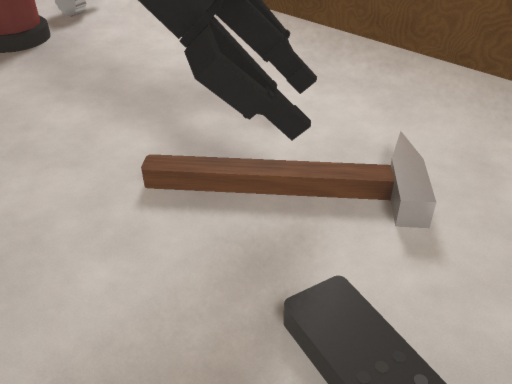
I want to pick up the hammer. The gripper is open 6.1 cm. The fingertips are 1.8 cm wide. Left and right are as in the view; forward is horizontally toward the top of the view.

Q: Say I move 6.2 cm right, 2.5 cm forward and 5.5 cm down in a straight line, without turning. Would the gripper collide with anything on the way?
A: Yes
